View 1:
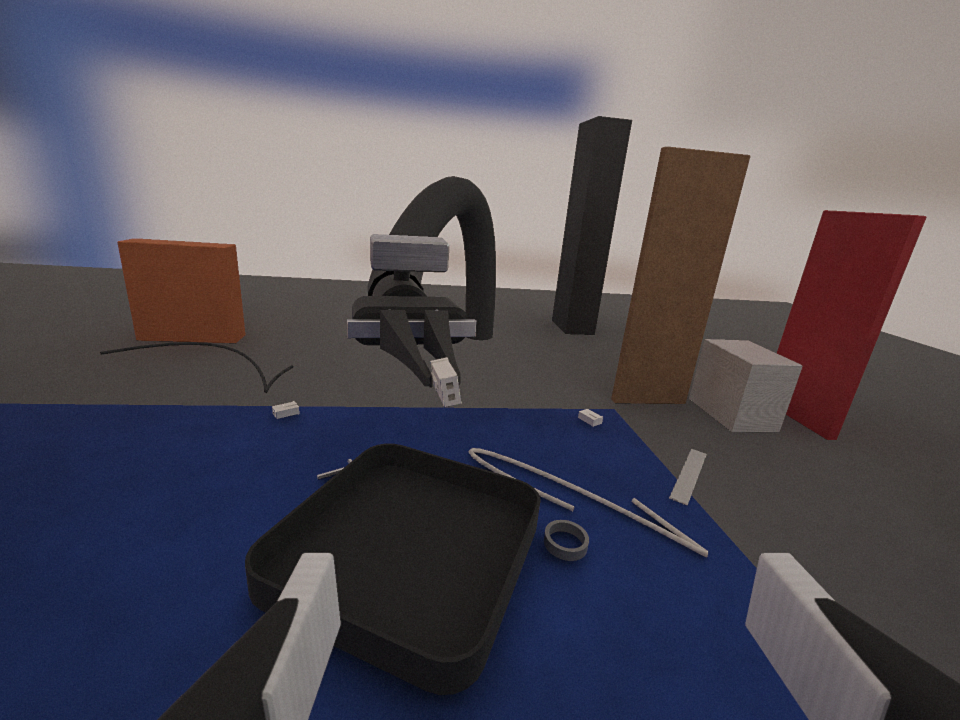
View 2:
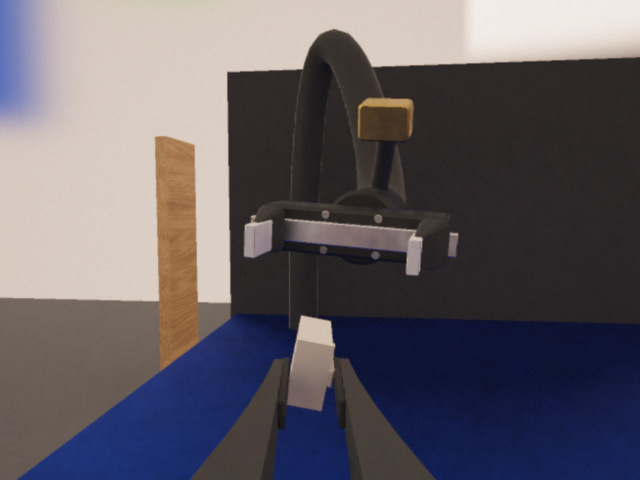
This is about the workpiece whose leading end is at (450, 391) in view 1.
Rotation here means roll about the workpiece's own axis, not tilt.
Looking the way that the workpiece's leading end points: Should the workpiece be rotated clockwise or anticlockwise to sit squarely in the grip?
anticlockwise
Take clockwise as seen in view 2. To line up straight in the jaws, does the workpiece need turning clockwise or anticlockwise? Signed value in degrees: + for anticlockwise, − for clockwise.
11
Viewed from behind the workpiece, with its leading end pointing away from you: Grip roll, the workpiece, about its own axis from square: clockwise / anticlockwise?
clockwise
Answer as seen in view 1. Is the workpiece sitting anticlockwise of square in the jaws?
yes
